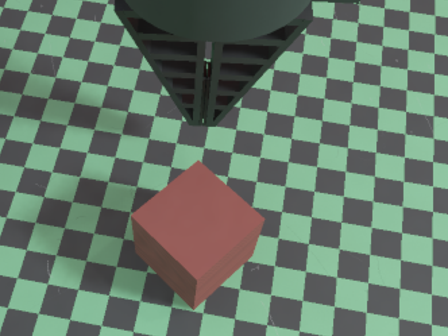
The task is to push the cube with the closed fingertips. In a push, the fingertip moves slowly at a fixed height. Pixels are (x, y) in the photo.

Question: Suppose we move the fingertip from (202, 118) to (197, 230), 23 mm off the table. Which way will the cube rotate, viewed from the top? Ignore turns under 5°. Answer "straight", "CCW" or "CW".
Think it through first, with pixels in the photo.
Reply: In the photo, it goes mostly down.
The center of mass is at (195, 237). Projected to the push's height, it's at (196, 230).
The push's line passes through the center of mass.
Pushing down, through the center of mass, slides it with almost no turn.
Answer: straight
